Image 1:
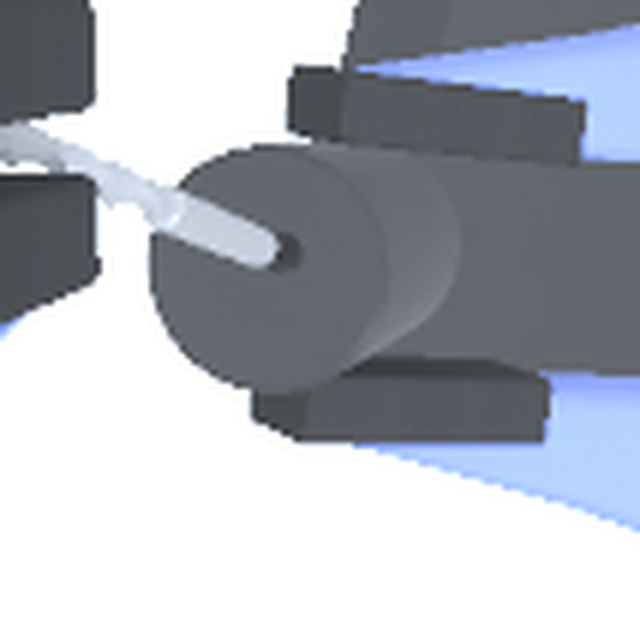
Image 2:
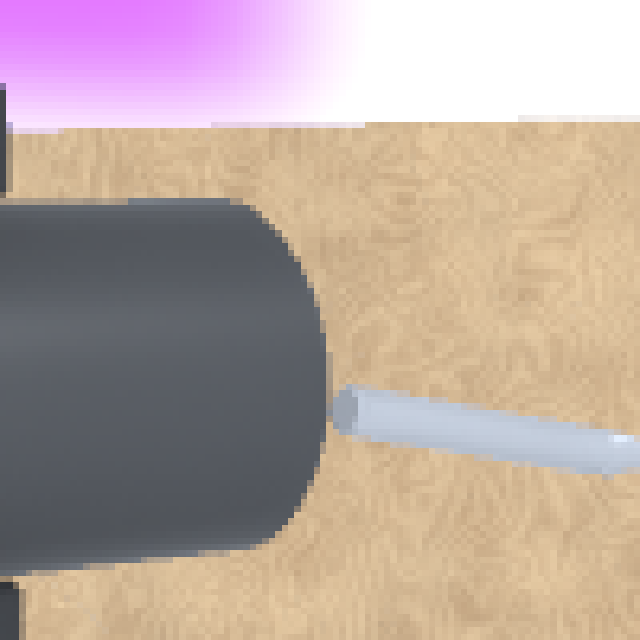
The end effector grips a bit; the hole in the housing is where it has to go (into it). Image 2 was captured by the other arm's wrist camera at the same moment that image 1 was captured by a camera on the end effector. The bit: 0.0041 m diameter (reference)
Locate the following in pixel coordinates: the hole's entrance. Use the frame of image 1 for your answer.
(281, 253)

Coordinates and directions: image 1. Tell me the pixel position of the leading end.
(259, 248)

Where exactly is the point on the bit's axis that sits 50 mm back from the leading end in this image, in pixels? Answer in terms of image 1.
(70, 167)

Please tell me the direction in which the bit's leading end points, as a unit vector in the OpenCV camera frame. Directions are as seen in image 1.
[0.41, 0.22, 0.88]

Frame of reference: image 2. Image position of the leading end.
(344, 409)

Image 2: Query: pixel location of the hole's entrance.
(243, 401)

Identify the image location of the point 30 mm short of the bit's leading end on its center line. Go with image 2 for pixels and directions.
(603, 452)

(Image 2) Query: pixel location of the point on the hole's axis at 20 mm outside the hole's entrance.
(447, 387)

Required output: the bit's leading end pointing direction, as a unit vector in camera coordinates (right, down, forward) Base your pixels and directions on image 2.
[-0.85, -0.15, -0.51]

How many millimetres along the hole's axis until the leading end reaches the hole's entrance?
9.7 mm

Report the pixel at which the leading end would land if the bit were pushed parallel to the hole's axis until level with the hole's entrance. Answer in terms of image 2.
(243, 417)

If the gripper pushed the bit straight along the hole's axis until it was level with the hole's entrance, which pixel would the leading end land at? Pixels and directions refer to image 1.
(282, 242)

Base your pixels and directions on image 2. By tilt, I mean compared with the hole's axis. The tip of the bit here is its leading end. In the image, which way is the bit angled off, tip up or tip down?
Tip up

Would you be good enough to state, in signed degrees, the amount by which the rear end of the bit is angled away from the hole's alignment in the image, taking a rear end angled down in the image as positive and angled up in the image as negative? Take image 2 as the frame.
+10°

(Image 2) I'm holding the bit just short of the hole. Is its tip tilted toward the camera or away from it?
Toward the camera.

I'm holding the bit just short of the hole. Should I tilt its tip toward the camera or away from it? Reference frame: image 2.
Away from the camera.
